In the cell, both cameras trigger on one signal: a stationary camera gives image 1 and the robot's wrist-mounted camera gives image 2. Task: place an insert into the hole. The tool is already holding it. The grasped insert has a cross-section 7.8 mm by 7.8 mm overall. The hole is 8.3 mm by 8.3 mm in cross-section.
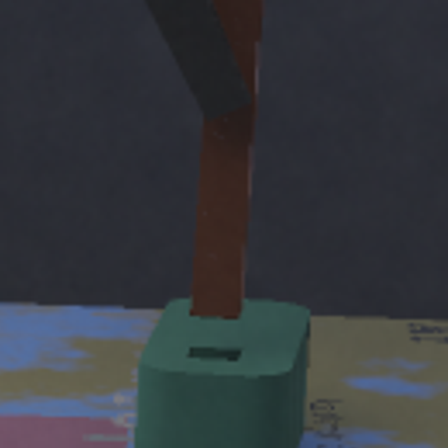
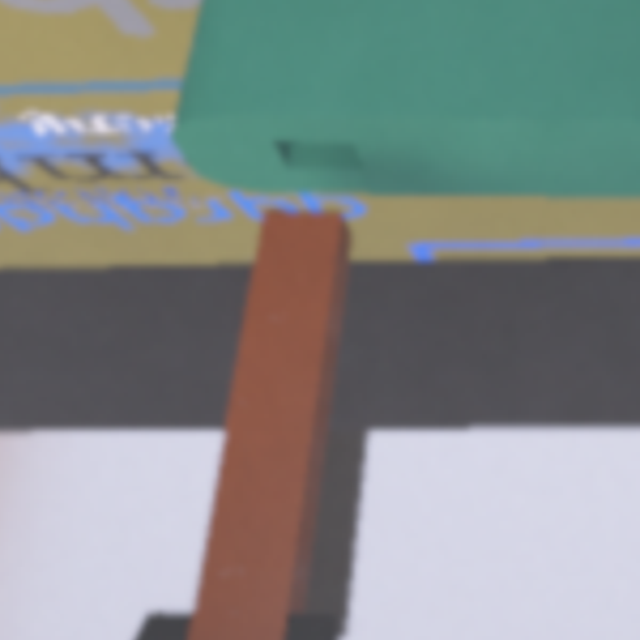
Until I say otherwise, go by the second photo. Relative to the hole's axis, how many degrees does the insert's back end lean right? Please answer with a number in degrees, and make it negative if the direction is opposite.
0
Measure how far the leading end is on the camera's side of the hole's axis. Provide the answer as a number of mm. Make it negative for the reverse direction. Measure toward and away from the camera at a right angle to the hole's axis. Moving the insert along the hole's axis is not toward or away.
0.0
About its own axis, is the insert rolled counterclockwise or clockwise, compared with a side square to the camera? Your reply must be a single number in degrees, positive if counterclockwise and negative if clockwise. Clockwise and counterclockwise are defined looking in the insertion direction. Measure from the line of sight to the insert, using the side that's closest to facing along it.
12
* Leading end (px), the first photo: [216, 313]
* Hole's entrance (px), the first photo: [214, 353]
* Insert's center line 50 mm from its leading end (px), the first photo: [237, 1]
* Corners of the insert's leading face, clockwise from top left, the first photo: [194, 306], [243, 309], [238, 320], [189, 316]
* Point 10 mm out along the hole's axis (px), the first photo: [217, 291]
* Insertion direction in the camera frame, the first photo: [-0.07, 0.99, 0.10]
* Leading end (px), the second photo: [309, 220]
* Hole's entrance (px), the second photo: [319, 155]
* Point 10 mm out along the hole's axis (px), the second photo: [304, 257]
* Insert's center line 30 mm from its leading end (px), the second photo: [253, 586]
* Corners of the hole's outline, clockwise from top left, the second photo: [272, 141], [353, 142], [364, 169], [287, 168]
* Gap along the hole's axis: 6.5 mm
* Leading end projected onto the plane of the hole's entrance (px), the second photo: [319, 155]
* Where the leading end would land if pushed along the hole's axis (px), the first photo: [214, 353]
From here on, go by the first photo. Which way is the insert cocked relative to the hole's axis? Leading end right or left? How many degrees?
Left, 1 deg
